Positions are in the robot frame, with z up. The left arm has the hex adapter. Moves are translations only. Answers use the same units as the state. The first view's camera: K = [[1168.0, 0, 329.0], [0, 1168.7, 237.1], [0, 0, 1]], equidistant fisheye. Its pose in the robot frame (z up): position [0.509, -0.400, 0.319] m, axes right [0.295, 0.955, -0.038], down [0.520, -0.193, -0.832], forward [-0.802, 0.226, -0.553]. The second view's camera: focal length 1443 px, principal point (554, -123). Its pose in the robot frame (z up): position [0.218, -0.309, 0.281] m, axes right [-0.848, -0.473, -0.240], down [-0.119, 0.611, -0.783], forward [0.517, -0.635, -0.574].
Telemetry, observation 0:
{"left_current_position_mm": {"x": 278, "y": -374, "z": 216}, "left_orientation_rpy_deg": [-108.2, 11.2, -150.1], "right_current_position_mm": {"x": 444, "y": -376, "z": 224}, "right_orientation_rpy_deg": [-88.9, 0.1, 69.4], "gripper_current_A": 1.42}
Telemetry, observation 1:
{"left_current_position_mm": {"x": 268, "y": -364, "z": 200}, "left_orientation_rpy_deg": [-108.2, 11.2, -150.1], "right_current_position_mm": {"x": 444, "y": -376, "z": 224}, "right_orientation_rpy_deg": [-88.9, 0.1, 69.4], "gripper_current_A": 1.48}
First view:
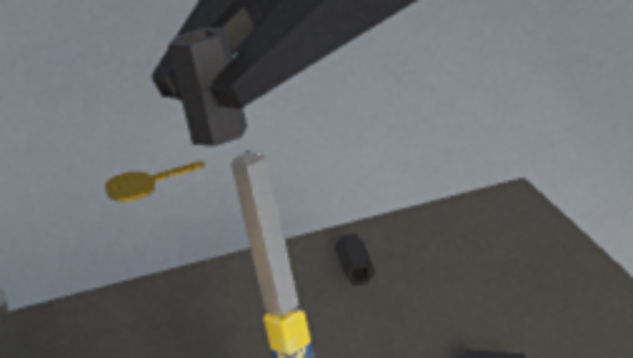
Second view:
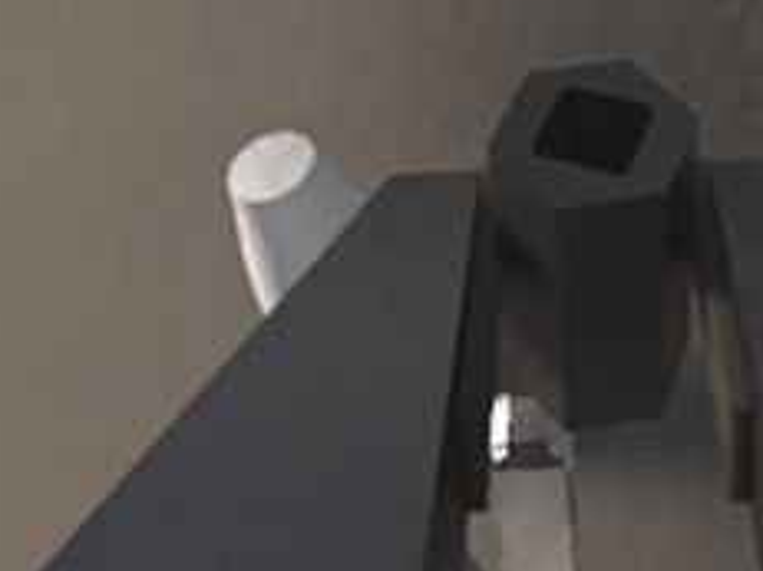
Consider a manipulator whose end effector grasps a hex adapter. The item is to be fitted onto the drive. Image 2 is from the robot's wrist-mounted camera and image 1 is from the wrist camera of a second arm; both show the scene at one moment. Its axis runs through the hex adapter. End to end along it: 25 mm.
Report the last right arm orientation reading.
[-88.9, 0.1, 69.4]
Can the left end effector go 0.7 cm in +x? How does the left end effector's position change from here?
{"x": 7, "y": 0, "z": 0}
